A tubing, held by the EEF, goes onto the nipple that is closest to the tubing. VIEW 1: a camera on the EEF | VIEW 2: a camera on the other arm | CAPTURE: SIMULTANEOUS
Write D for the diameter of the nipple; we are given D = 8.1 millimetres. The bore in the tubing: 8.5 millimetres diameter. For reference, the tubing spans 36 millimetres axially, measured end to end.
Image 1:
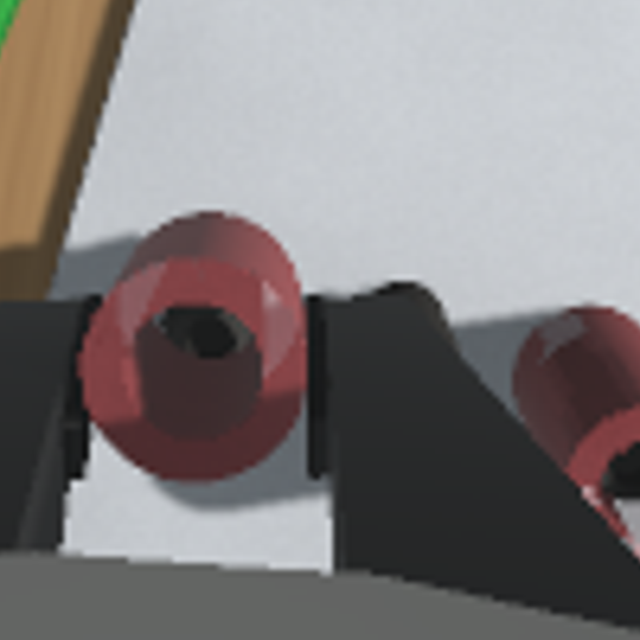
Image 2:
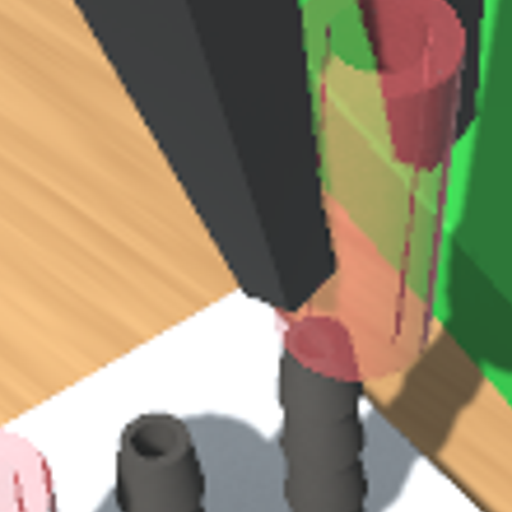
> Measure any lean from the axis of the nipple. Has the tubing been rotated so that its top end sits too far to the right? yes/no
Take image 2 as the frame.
yes
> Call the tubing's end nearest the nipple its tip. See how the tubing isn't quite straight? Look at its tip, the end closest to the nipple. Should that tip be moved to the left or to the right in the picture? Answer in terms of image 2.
Right
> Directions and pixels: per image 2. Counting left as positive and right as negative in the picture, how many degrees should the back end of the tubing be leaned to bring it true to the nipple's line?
5.0°
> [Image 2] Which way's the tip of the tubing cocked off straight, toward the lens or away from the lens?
Away
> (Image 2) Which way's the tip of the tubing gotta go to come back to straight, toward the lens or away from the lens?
Toward
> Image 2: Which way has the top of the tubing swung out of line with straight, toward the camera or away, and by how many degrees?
Toward the camera, 2.8°
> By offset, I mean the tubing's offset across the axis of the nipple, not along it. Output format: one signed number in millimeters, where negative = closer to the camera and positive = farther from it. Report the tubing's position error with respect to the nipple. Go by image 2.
-2.7
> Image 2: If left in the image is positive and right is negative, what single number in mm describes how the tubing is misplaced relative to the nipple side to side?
-3.4 mm
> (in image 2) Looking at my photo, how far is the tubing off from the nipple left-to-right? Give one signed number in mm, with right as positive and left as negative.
+3.4 mm
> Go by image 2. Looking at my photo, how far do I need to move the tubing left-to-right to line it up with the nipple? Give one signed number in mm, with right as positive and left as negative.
-3.4 mm
